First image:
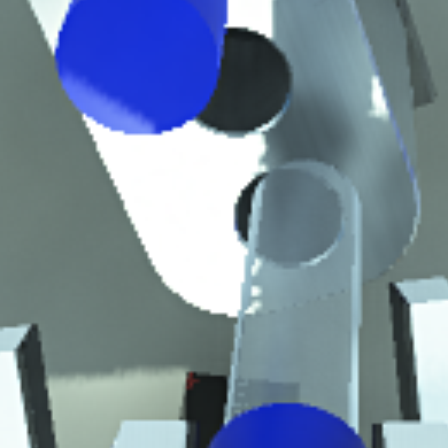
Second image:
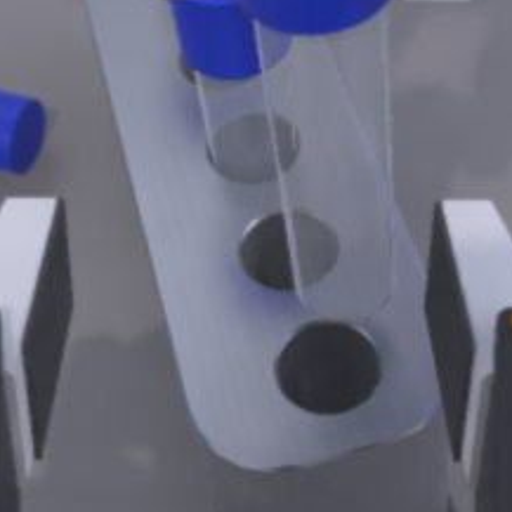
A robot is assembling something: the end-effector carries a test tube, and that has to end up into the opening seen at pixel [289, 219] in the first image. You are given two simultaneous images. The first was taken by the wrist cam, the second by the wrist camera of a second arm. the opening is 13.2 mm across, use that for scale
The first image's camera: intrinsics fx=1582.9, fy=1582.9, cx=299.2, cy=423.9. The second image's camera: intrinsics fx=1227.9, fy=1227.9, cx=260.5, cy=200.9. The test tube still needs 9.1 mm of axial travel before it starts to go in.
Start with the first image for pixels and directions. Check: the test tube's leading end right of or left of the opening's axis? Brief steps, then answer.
Tip at (306, 205), opening at (289, 219)
Gap along the axis ≈ 9.1 mm
Pushed straight in, it lands at (307, 169)
Its miss has a component of 16.2 px right
Scale that way ≈ 8.14 px/mm
Offset = 16.2 / 8.14 = 2.0 mm
So: Right
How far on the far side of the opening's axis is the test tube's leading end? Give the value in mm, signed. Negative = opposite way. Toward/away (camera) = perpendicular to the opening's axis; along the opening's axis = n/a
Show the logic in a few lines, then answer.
The first image: tip at (306, 205), opening at (289, 219)
The second image: tip at (345, 282), opening at (328, 365)
Let g be the gap along the axis, d the offset away from the first image's camera, and s the offset to the right in the first image
s ≈ 2.0 mm
In the first image it looks -1.8 mm out along the axis: 0.48 g + 0.88 d - 0.01 s = -1.8
In the second image it looks 10.0 mm out along the axis: 0.48 g - 0.86 d - 0.17 s = 10.0
Solving: g = 9.1 mm, d = -7.0 mm
So: -7.0
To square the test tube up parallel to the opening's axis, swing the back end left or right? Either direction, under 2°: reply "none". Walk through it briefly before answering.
Tip at (306, 205)
30 mm back along its center line: (297, 343)
If it were straight, that would be at (300, 345)
The difference has a component of 3.7 px left
At about 9.85 px/mm, that's 3.7 / 9.85 = 0.4 mm
Its back end leans asin(0.4 / 30) = 1° that way, so its tip points right
So: none
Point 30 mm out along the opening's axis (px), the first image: (281, 352)
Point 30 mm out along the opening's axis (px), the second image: (313, 232)
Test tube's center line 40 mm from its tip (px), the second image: (324, 63)
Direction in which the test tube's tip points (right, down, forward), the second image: [0.11, 0.60, 0.79]
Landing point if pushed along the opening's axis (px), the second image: (348, 320)
